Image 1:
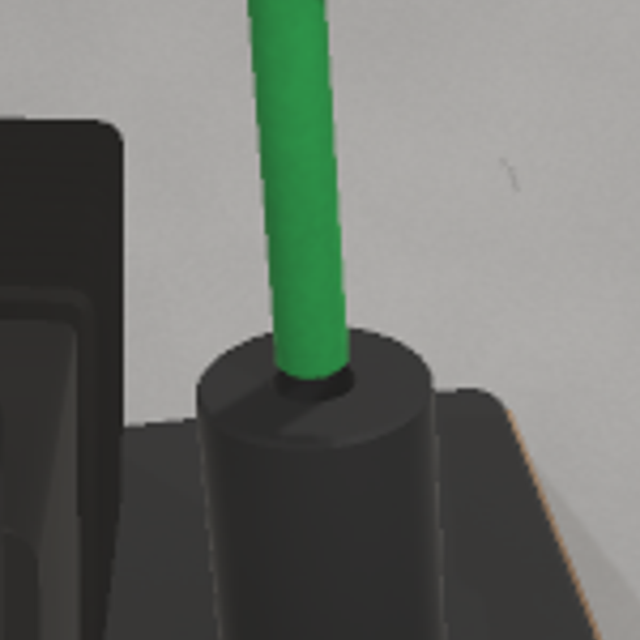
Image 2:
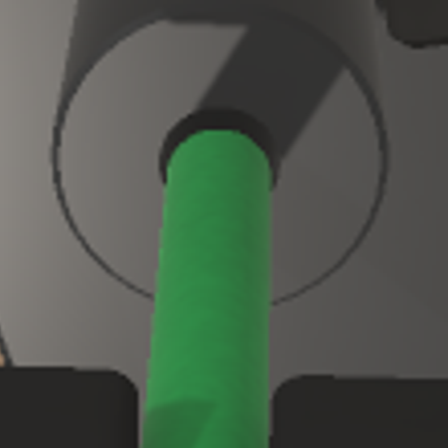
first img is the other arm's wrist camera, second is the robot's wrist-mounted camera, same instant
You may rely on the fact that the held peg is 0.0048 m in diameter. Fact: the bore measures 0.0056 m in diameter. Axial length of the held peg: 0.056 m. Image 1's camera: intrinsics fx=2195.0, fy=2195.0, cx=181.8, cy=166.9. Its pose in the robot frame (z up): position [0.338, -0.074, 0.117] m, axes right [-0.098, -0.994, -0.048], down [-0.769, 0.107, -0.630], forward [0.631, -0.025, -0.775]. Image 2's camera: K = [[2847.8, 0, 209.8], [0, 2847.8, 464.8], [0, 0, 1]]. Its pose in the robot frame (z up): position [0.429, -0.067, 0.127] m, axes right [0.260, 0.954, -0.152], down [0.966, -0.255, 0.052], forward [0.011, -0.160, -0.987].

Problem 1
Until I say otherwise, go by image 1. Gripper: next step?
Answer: It's lined up and straight, so push it straight in.
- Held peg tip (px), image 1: (312, 367)
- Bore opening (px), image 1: (313, 380)
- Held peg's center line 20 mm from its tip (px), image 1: (292, 85)
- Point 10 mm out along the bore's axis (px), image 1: (303, 244)
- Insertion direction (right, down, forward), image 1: [0.09, 0.91, 0.41]
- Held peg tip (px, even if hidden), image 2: (219, 172)
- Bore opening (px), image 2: (219, 163)
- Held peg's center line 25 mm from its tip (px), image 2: (206, 423)
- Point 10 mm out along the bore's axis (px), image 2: (215, 252)
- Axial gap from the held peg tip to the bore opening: 1.0 mm
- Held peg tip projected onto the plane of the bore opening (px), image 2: (219, 164)
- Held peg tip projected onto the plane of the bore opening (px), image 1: (313, 380)
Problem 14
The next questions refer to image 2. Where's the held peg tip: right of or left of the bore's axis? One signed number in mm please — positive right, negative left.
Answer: 0.0
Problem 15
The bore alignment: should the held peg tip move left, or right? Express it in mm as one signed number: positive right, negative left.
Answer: 0.0
